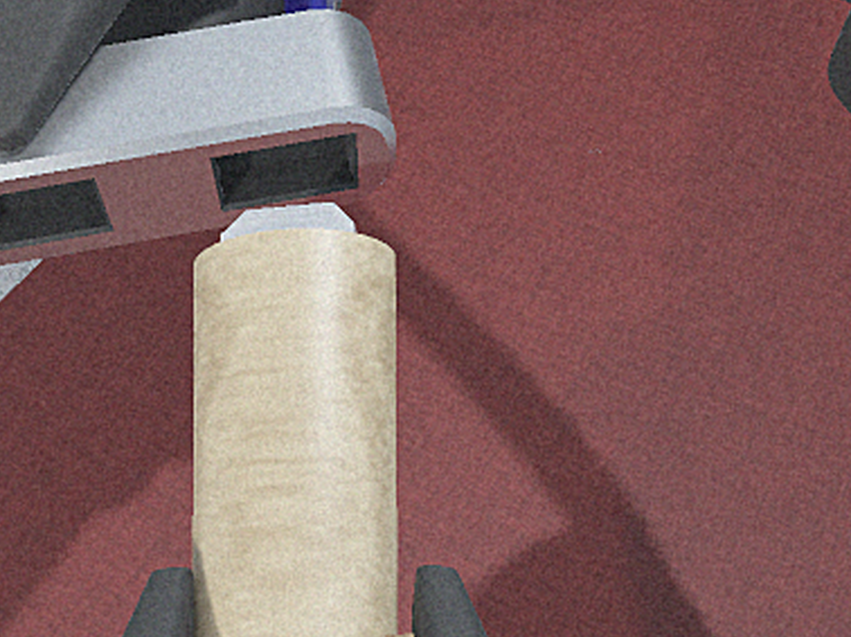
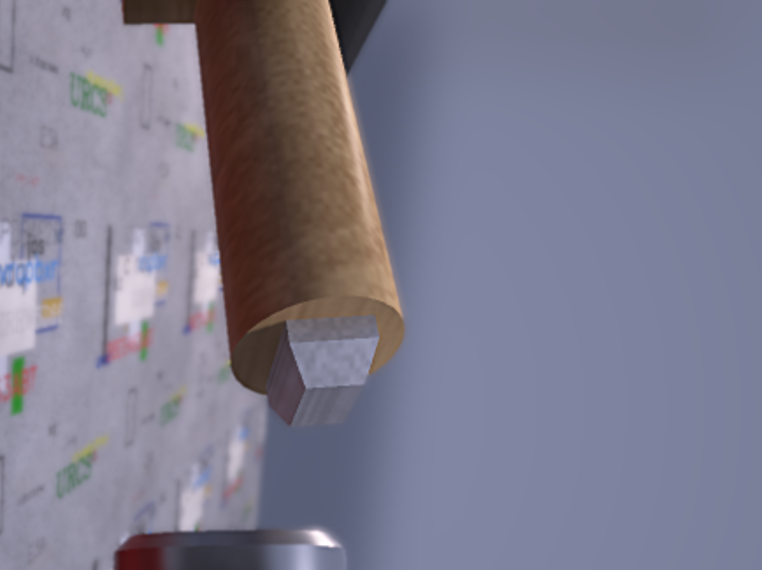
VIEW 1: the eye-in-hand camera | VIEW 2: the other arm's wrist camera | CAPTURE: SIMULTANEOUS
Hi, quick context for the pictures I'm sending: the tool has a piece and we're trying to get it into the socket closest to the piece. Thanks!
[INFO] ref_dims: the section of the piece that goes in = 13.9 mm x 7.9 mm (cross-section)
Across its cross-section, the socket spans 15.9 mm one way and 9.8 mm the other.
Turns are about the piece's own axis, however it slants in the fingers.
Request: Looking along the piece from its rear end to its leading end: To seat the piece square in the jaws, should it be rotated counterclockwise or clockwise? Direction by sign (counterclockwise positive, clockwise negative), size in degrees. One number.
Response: -9

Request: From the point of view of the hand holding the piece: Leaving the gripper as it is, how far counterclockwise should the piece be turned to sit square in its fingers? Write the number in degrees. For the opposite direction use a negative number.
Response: -9

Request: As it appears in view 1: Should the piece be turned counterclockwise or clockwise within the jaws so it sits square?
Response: clockwise
